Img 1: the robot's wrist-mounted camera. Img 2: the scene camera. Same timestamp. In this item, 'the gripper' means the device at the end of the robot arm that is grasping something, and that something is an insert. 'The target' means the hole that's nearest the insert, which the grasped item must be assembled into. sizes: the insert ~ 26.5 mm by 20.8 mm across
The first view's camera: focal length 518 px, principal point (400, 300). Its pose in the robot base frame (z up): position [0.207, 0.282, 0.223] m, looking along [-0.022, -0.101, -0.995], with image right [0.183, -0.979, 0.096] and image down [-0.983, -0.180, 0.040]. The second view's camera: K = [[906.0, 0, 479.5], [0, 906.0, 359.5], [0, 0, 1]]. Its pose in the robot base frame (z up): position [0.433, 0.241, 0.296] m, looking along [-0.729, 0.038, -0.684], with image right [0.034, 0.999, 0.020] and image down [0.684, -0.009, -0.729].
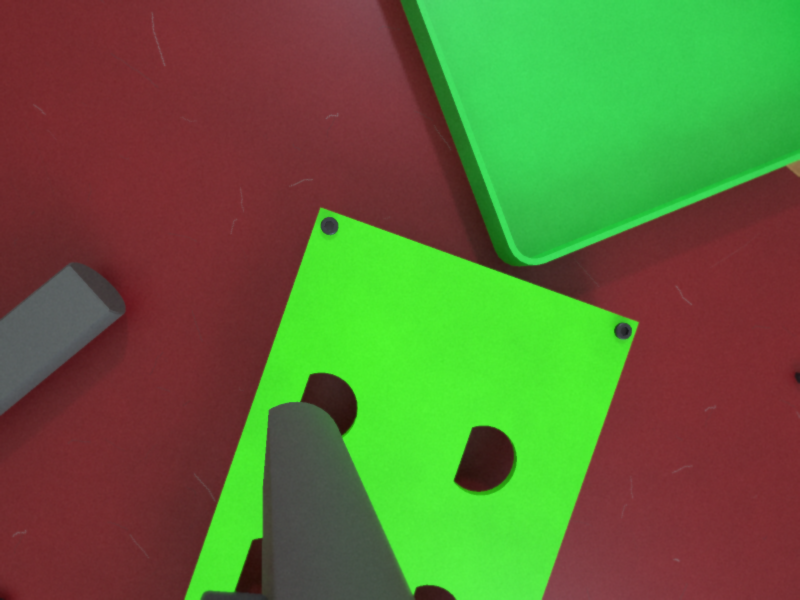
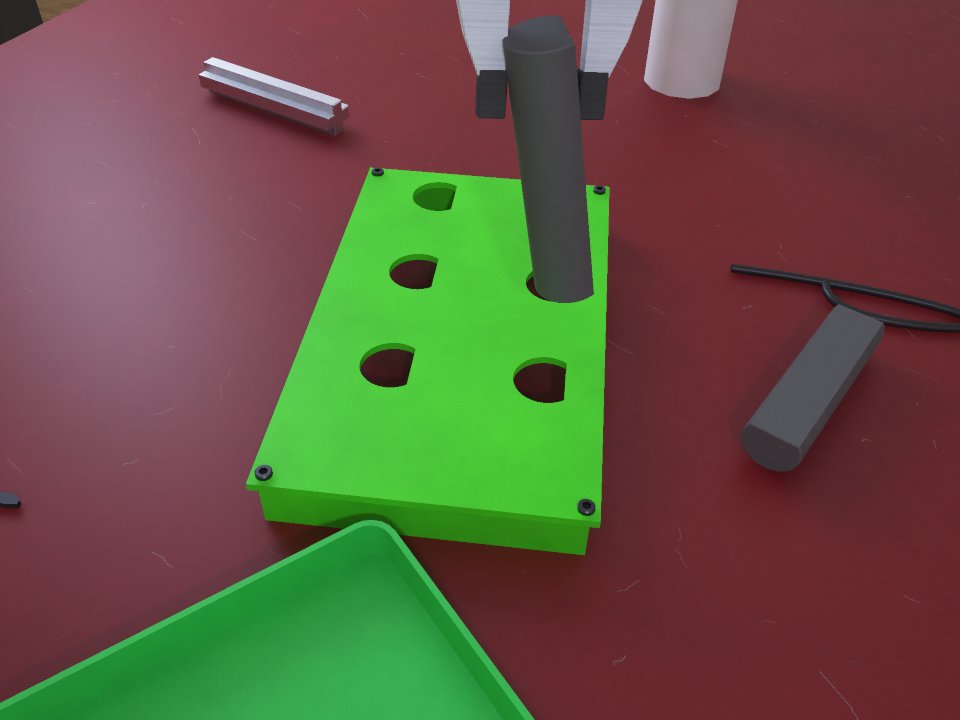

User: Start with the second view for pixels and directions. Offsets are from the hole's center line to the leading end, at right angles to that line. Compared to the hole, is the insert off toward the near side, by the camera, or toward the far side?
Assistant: Toward the near side, 1.2 mm.
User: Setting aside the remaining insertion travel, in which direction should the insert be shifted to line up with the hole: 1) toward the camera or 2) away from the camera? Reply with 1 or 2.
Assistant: 2
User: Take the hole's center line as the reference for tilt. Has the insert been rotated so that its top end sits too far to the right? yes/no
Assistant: no
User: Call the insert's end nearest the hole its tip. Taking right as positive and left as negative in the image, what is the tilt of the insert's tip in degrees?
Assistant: 9°
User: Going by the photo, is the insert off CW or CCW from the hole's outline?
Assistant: It's off 14° CCW.
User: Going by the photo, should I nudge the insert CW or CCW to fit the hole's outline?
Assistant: Nudge it 14° CW.
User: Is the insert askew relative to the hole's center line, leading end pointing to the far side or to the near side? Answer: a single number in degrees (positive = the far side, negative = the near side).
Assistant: +1
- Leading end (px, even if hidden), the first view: (293, 448)
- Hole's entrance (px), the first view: (320, 409)
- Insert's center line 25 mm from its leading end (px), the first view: (299, 485)
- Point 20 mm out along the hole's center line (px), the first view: (317, 423)
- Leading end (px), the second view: (568, 282)
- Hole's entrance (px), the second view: (545, 379)
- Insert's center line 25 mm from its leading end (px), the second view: (563, 229)
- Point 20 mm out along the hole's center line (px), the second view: (549, 344)
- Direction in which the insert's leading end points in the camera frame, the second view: [0.14, 0.72, 0.68]
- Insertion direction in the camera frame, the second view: [-0.02, 0.73, 0.68]
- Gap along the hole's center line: 54.6 mm
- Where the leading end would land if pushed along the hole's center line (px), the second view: (557, 382)
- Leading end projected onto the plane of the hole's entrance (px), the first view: (309, 401)
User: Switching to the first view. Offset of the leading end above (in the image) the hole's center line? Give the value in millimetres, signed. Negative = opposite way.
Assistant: +2.9
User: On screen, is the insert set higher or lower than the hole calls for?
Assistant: higher
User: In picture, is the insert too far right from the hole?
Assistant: No
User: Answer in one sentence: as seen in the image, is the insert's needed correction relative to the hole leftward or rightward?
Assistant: Its needed correction is rightward.
